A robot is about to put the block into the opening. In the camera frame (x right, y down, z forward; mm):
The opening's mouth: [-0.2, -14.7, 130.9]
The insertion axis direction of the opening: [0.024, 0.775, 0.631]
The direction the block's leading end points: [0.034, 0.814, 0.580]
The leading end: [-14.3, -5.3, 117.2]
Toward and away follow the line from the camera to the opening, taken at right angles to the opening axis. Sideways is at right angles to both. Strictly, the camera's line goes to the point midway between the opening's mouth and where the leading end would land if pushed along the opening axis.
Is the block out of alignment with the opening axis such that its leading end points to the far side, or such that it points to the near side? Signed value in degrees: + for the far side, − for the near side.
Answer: -3.7
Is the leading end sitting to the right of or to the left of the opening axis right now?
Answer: Left
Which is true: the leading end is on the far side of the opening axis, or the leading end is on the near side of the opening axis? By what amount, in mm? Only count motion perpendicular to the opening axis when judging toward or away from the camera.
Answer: 15 mm to the near side
